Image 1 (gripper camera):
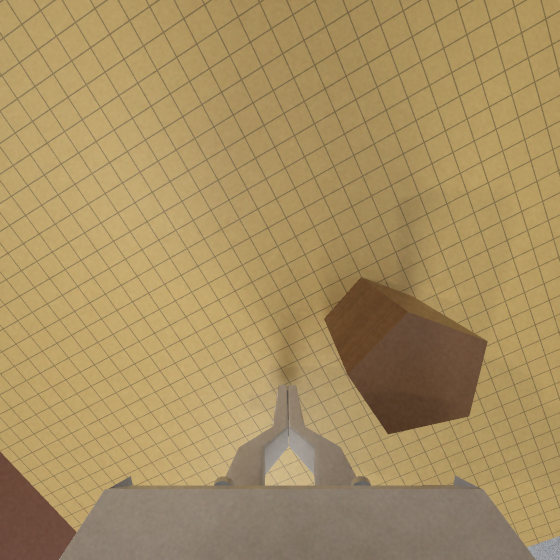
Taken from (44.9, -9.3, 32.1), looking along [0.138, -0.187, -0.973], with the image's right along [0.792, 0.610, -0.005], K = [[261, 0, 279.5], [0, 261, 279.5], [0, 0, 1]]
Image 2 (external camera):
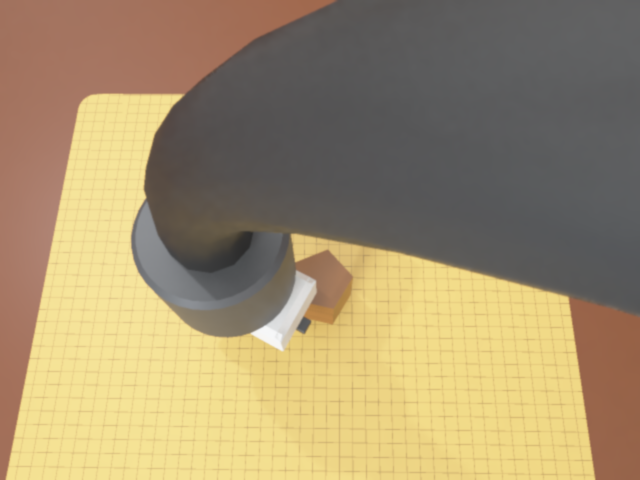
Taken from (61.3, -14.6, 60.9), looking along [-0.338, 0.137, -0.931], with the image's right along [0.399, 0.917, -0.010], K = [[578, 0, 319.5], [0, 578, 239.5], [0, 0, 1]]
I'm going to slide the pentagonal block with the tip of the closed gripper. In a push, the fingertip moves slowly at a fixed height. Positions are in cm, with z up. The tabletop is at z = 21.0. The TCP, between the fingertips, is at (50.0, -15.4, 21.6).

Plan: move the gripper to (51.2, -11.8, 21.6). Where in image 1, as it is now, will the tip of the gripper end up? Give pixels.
(358, 354)

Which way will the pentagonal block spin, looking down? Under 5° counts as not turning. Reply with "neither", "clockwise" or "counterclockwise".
counterclockwise

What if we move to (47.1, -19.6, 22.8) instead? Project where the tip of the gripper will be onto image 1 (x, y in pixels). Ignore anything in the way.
(175, 443)

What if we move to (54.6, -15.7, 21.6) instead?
(358, 448)
